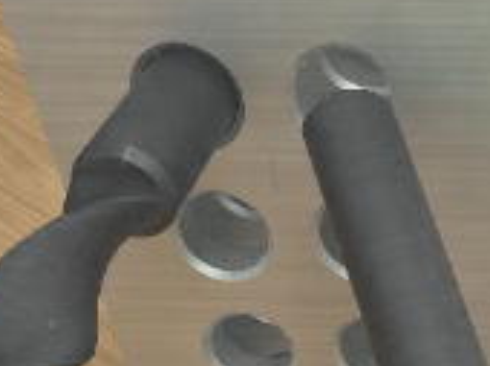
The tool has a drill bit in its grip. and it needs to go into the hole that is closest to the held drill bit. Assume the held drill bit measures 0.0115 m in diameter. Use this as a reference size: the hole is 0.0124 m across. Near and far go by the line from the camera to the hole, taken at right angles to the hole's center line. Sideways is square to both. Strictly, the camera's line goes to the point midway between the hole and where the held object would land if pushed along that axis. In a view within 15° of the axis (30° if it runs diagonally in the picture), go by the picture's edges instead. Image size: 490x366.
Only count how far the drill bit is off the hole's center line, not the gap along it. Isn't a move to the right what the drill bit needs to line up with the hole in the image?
No
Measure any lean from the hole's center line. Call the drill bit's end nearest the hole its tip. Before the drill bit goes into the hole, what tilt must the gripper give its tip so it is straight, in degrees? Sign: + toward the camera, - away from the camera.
-12°
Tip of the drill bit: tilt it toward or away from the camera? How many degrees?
Away, 12°
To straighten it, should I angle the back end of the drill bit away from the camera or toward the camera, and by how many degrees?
Toward the camera, 12 degrees
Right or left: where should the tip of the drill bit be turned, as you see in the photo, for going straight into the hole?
right
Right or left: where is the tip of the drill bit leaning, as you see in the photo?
left
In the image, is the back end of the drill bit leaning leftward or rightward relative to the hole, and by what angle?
Rightward, 31°
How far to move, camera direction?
1 mm away from the camera.
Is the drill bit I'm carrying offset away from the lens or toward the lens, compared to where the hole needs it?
It's offset toward the lens.
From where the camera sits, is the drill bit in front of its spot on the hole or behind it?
in front
